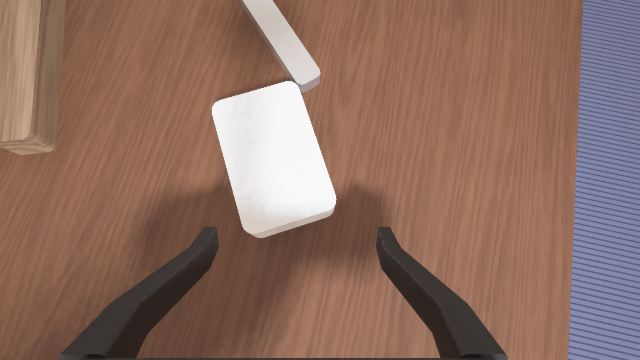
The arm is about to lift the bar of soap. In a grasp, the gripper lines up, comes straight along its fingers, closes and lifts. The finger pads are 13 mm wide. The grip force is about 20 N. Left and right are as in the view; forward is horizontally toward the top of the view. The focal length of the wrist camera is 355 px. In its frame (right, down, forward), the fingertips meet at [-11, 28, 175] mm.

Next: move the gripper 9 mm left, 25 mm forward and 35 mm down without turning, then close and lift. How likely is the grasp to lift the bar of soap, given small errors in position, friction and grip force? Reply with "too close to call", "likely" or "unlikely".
too close to call

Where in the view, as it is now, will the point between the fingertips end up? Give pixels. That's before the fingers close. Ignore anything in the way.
[286, 202]

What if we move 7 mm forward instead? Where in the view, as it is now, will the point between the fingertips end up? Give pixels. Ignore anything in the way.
[297, 222]

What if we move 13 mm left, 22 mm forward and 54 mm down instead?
[282, 211]
